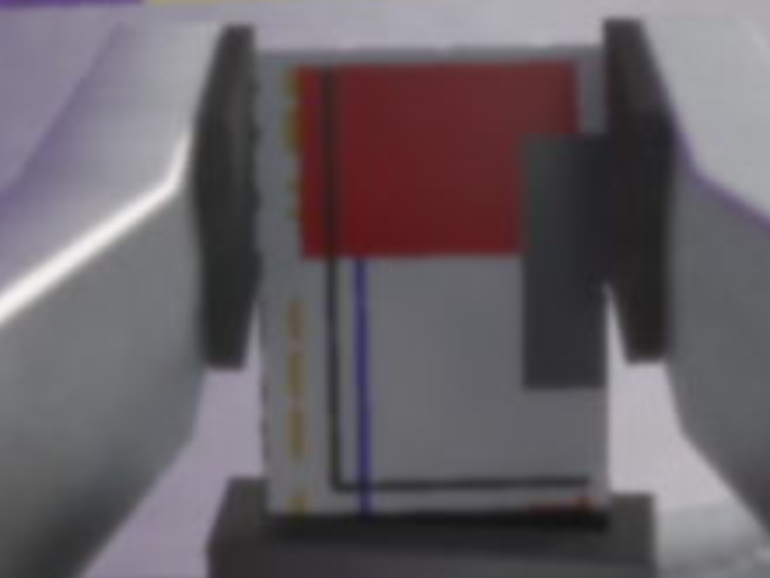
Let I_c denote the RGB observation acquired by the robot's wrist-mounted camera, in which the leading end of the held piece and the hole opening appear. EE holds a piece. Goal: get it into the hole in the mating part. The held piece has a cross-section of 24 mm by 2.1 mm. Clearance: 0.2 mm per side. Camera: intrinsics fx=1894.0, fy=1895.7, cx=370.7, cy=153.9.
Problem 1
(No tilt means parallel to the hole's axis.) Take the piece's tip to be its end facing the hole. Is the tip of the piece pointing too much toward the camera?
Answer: Yes

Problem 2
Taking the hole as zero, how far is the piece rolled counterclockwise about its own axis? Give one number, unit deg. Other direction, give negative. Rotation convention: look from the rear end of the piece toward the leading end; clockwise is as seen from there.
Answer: 9

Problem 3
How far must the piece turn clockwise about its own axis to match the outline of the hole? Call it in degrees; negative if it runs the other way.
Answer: 9

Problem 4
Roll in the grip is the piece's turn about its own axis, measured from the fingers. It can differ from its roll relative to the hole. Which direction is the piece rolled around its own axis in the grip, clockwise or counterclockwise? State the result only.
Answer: Counterclockwise

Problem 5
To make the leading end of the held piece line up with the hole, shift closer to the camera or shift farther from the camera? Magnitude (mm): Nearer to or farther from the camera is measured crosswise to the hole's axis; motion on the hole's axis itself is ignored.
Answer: Closer, 0.1 mm
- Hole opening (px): [434, 515]
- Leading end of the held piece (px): [436, 507]
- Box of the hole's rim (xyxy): [258, 498, 610, 533]
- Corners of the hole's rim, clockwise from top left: [265, 498], [610, 513], [610, 533], [258, 517]
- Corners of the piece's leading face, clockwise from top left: [264, 507], [605, 499], [610, 506], [263, 514]
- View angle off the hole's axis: 57 deg
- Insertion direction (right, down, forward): [0.03, 0.93, 0.37]
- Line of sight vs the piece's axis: 76 deg
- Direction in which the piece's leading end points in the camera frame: [0.02, 1.00, 0.07]
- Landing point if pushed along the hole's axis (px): [436, 514]
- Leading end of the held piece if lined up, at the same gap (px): [434, 507]
